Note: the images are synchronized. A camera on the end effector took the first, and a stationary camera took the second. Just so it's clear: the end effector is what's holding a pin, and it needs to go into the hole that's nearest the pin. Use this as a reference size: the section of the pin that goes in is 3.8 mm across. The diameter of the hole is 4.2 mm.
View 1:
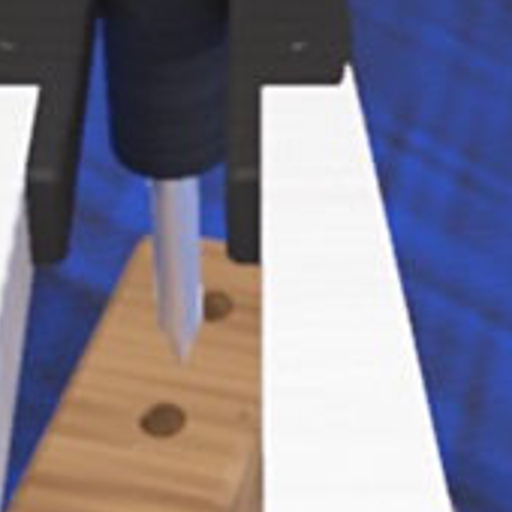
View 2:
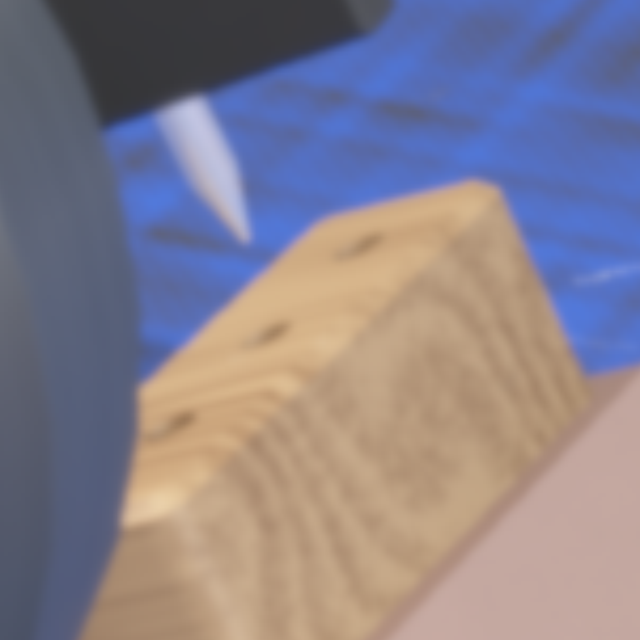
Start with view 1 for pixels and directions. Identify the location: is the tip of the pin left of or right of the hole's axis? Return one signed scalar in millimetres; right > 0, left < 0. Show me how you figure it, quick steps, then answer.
Tip at (181, 362), hole at (162, 419)
Gap along the axis ≈ 7.3 mm
Pushed straight in, it lands at (183, 421)
Its miss has a component of 20.8 px right
Scale that way ≈ 11.41 px/mm
Offset = 20.8 / 11.41 = 1.8 mm
=> 1.8
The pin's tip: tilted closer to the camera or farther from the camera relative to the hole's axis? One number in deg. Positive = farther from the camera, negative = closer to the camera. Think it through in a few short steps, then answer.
Tip at (181, 362)
30 mm back along its center line: (169, 95)
If it were straight, that would be at (171, 81)
The difference has a component of 13.4 px closer to the camera
At about 7.95 px/mm, that's 13.4 / 7.95 = 1.7 mm
Its tail end leans asin(1.7 / 30) = 3° that way, so its tip points farther from the camera
=> 3
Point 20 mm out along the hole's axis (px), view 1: (155, 249)
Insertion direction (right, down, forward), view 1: [0.00, 0.83, 0.55]
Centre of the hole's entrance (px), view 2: (266, 335)
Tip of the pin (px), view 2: (246, 240)
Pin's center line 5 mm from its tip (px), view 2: (216, 182)
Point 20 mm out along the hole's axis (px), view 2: (152, 93)
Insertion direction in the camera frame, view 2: [0.41, 0.86, 0.30]
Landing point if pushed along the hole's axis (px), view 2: (287, 328)
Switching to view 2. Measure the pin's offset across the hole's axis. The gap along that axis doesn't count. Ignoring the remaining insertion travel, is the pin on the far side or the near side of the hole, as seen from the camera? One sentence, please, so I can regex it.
It is on the near side.
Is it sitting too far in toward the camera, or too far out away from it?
Too far in toward the camera
